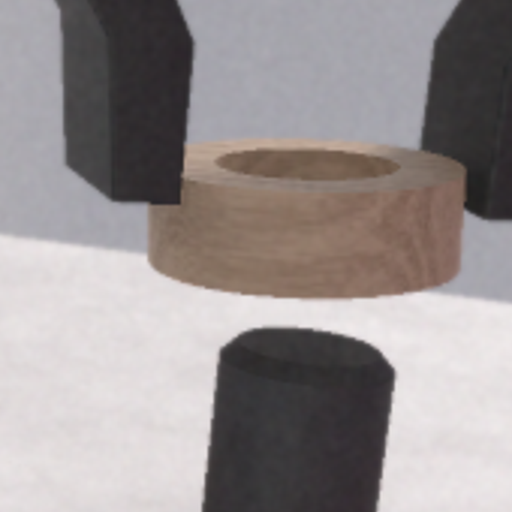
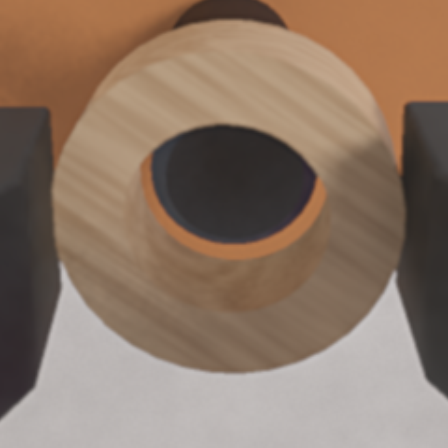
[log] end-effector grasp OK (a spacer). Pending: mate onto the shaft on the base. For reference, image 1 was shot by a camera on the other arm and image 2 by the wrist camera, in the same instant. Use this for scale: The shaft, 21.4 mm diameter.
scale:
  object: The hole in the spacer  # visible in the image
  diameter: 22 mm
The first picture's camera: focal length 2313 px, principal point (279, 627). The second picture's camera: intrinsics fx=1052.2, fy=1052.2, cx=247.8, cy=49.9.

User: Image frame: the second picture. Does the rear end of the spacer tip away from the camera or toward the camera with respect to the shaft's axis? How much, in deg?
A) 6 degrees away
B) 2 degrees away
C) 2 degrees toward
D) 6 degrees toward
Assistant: C
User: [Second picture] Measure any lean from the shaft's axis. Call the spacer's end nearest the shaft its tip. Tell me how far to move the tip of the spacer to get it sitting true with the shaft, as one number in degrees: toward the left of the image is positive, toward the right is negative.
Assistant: 5°
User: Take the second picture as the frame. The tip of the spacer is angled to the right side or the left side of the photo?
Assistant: It is angled to the right side.
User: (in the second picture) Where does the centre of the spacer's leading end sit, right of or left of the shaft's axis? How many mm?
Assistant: 0 mm
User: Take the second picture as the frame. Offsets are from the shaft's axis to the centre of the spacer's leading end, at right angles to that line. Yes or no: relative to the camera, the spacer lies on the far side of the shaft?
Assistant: No
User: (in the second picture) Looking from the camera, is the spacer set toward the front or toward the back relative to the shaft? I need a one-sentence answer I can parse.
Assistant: It is set toward the front.
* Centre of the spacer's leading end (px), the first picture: (303, 264)
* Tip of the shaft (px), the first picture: (309, 346)
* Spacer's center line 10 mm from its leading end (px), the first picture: (306, 181)
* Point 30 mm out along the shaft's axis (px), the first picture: (340, 92)
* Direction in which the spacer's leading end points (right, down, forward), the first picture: [-0.03, 0.93, 0.36]
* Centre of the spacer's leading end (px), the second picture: (234, 174)
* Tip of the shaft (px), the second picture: (234, 177)
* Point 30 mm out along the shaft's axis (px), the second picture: (239, 310)
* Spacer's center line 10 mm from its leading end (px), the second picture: (227, 212)
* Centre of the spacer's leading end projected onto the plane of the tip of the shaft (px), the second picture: (232, 144)
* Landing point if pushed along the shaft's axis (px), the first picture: (295, 335)
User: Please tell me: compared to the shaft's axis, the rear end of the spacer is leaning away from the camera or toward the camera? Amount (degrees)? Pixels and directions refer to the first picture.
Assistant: 0 degrees
